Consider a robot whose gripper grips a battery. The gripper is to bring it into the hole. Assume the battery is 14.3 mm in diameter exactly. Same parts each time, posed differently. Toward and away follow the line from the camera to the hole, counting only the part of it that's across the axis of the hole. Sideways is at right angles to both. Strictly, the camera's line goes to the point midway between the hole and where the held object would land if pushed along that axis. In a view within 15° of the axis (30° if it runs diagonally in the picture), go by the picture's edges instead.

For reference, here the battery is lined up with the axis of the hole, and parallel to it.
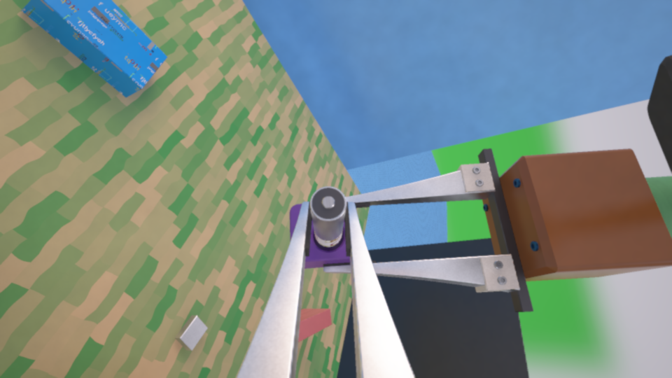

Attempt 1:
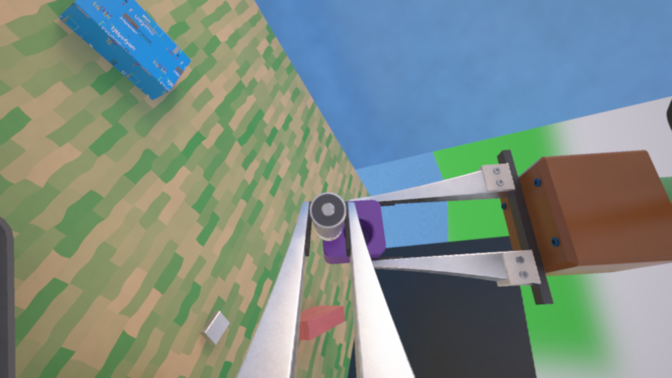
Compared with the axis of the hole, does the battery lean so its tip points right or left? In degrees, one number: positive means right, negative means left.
0
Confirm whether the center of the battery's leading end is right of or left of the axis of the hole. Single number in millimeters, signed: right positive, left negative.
-17.0
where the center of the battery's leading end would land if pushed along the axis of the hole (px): (328, 232)

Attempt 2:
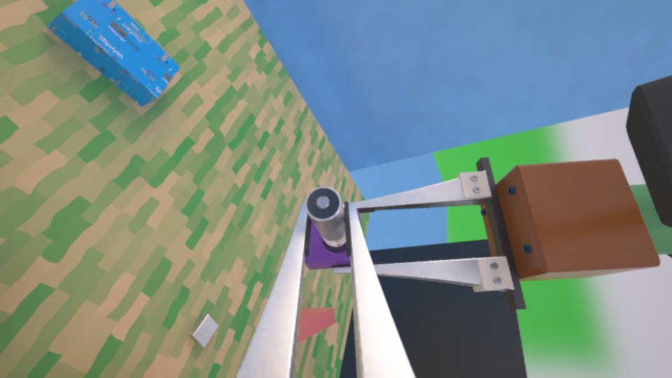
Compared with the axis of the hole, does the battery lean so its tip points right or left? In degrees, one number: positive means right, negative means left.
+7
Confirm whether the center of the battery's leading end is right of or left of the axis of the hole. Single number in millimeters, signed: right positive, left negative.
-1.0
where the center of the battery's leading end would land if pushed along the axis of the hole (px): (335, 241)

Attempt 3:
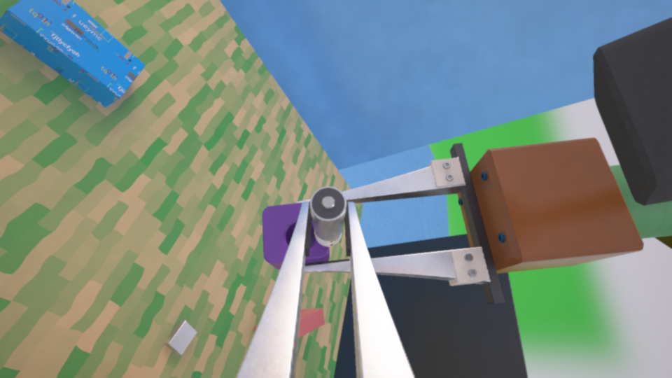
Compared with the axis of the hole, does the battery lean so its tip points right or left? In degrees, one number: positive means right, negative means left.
-1
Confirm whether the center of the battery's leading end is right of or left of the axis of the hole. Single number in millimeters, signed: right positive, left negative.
+15.4
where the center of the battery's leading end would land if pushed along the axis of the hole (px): (328, 236)

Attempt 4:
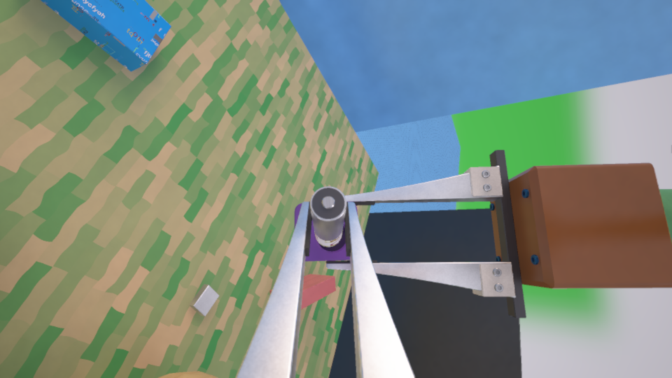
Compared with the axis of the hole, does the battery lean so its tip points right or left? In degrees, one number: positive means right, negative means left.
-1
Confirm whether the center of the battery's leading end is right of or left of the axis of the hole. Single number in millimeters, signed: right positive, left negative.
-1.7
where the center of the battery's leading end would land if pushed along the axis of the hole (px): (328, 234)

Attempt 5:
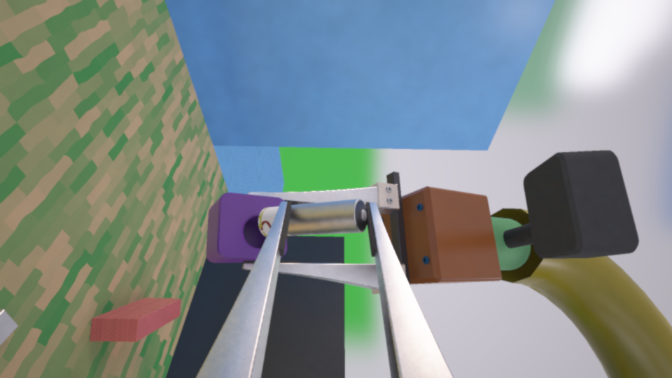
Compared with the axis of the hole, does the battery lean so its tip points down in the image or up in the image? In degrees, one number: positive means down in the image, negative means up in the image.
-19
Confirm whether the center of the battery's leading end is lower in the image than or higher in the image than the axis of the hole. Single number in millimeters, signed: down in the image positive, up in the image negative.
-2.5
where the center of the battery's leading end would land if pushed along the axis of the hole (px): (260, 225)

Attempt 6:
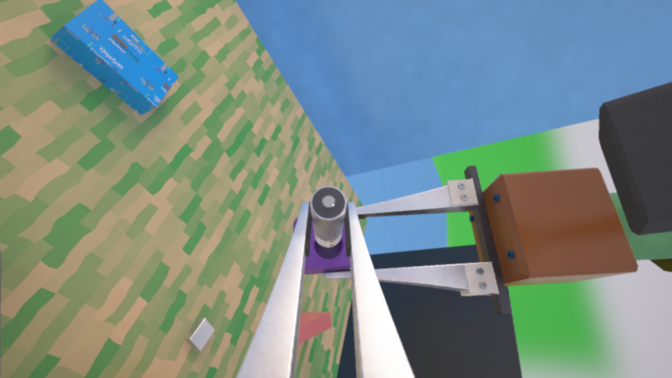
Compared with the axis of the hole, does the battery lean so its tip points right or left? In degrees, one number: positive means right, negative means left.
0
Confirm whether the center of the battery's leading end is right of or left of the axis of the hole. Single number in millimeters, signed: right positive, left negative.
0.0
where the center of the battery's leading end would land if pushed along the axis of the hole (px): (328, 244)

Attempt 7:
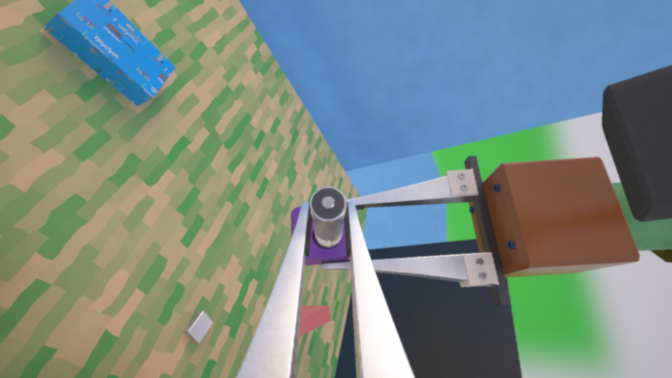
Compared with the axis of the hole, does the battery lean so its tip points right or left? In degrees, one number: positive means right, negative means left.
0
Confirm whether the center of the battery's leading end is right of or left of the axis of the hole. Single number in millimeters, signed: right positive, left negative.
+1.5
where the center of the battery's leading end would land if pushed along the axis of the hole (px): (328, 242)
